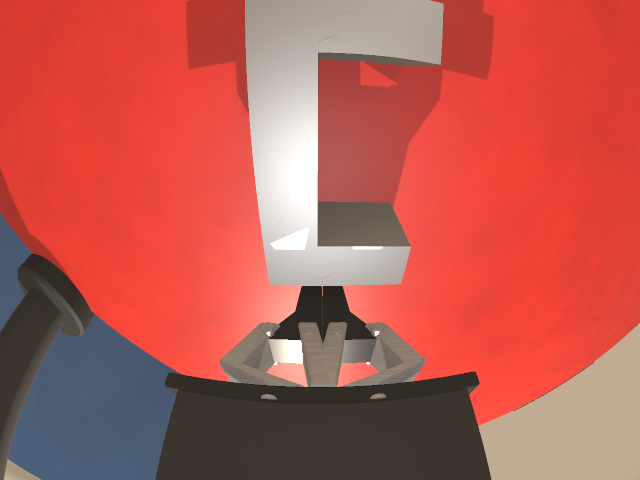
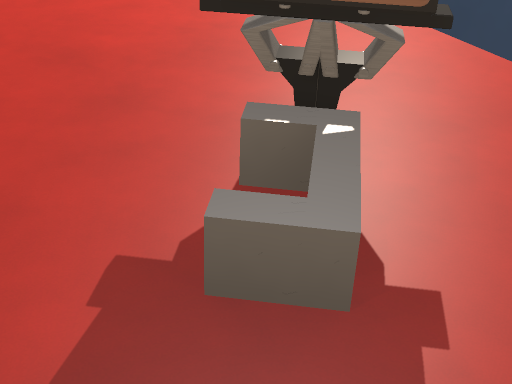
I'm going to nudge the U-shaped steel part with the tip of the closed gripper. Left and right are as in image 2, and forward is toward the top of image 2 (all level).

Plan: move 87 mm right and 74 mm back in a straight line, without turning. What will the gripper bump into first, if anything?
The U-shaped steel part
